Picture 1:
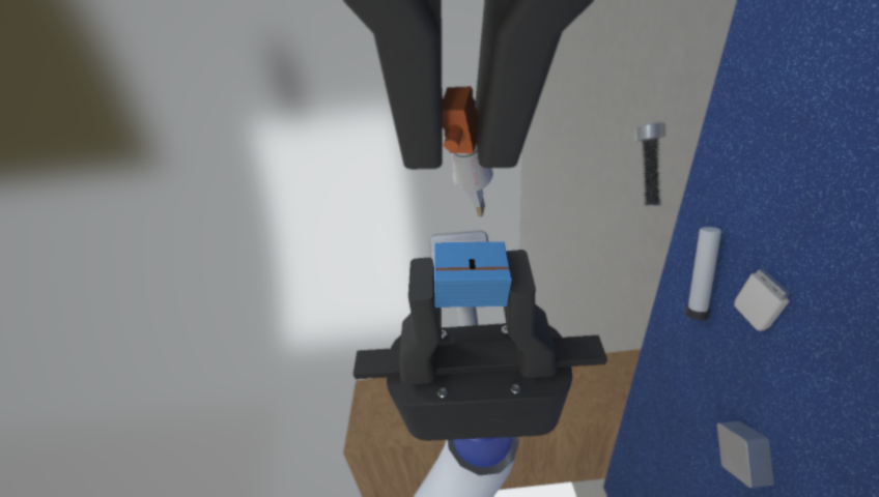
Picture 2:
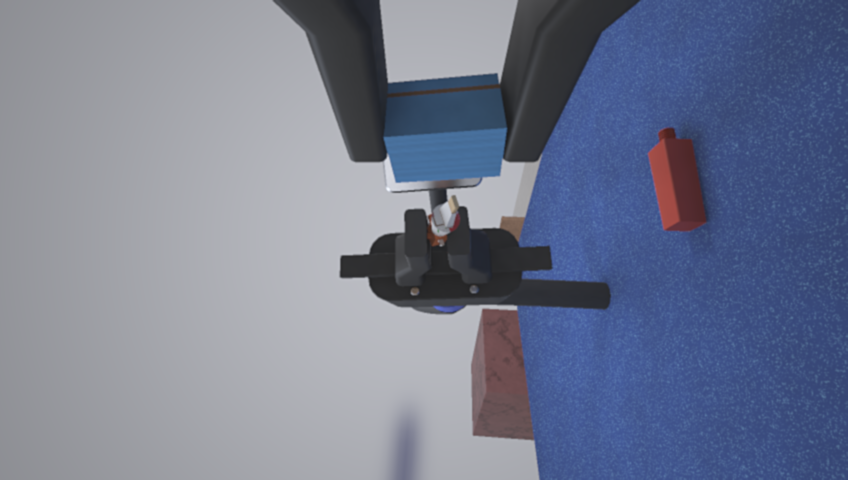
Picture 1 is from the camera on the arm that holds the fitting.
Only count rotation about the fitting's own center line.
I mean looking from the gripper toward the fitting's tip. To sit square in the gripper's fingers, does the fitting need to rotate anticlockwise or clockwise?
Anticlockwise
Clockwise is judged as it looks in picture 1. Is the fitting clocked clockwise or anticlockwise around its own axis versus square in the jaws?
Clockwise
